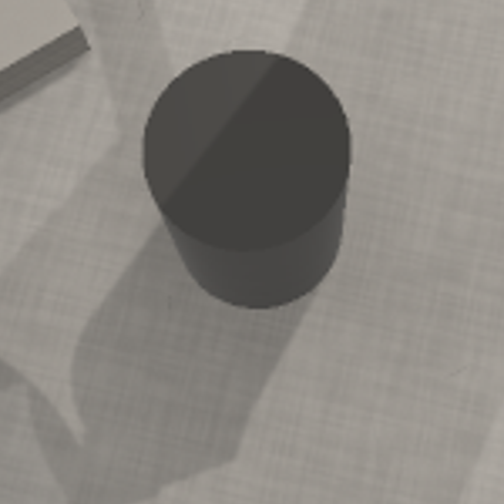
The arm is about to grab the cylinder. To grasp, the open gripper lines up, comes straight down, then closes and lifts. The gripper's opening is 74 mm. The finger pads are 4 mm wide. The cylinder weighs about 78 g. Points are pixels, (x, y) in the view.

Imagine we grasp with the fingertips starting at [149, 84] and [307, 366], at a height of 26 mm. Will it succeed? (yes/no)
yes
